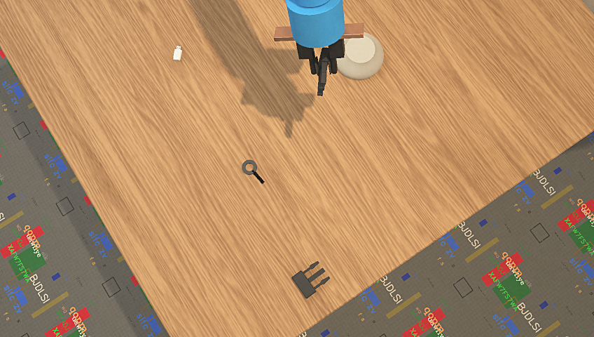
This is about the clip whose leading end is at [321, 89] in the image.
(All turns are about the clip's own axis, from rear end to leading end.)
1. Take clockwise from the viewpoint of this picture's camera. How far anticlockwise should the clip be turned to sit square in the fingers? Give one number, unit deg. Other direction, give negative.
15
